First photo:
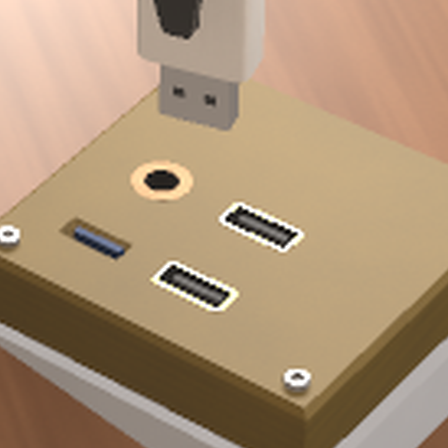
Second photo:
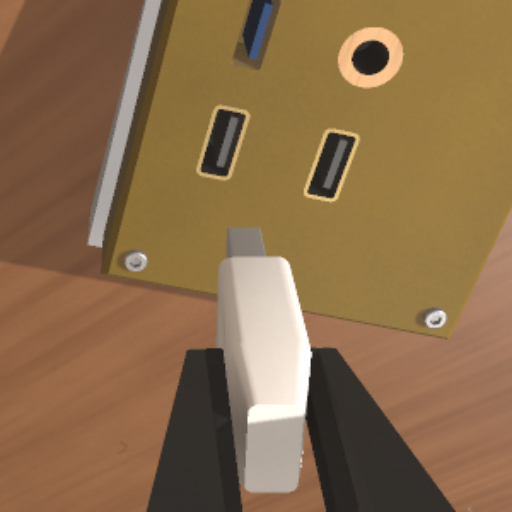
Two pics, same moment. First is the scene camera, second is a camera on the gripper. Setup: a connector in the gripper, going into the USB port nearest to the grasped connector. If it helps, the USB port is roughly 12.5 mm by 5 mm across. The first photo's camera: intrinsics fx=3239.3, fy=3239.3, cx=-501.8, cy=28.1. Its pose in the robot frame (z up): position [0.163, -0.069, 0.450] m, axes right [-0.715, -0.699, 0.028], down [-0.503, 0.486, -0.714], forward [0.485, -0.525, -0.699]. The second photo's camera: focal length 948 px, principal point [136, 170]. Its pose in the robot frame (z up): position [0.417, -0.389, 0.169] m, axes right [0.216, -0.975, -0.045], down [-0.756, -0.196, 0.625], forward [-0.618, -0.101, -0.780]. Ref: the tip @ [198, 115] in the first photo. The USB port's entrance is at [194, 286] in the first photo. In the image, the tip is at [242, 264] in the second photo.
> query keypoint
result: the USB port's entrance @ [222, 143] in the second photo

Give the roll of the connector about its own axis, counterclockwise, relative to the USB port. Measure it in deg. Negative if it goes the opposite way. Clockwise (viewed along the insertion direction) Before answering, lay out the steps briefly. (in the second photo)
Across its tip, its midline runs from [225, 264] to [258, 263]
Matched to the USB port, that would run from [226, 260] to [257, 267]
So it's rolled about 14° counterclockwise
=> +14
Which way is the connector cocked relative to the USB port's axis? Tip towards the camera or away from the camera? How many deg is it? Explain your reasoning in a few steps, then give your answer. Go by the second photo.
If it were straight, the connector would be seen about 34° from end-on
It's seen about 34° from end-on
Its back end leans 34 - 34 = 0°
=> 0°
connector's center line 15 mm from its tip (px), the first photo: [200, 42]
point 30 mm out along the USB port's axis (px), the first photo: [198, 149]
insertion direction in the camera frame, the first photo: [0.11, 0.80, 0.59]
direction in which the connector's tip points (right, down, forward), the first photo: [0.11, 0.80, 0.59]
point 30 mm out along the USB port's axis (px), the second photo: [238, 236]
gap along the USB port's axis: 37.3 mm
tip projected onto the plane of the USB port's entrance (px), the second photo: [221, 143]
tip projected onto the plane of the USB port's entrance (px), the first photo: [193, 287]
